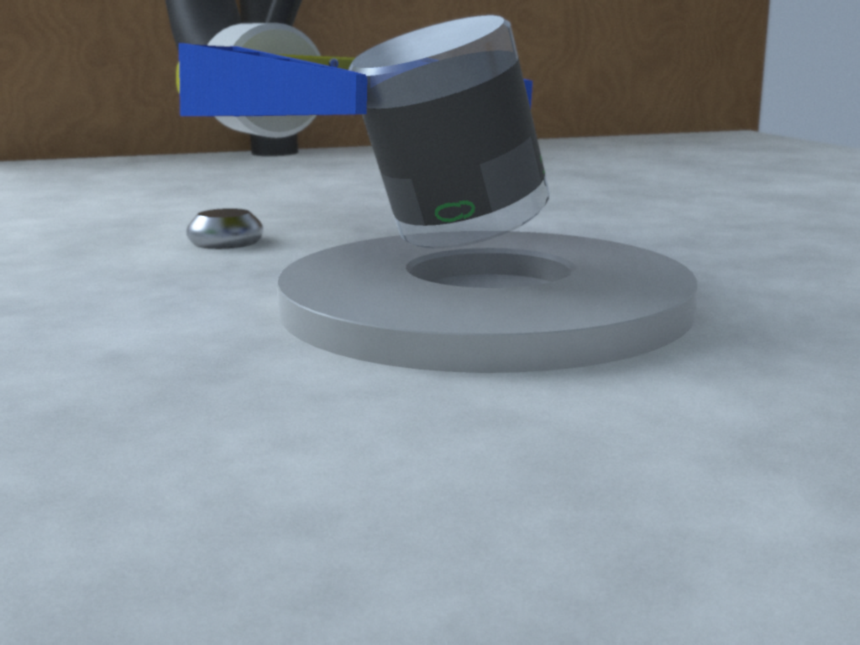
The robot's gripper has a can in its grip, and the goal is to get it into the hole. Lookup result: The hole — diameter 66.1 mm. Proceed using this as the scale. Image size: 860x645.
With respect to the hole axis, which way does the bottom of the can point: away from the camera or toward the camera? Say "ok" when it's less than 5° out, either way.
Away

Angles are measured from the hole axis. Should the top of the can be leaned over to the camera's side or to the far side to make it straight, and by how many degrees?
To the far side, 11 degrees.

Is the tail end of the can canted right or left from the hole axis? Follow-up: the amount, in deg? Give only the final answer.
Left, 14°

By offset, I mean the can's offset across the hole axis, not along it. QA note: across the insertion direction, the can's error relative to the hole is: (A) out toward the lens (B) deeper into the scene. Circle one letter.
A

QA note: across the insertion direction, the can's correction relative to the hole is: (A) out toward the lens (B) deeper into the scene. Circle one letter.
B
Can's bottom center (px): (474, 215)
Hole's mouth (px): (490, 266)
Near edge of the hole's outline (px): (490, 286)
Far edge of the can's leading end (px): (472, 191)
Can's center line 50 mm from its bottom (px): (442, 95)
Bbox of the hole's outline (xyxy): [410, 248, 570, 286]
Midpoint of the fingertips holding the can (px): (448, 96)
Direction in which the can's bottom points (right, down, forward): [0.27, 0.86, 0.43]

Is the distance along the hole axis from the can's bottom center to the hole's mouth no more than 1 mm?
No
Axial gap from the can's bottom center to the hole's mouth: 22 mm
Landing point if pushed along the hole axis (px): (474, 269)
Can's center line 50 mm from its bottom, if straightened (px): (475, 87)
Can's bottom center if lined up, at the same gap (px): (490, 213)
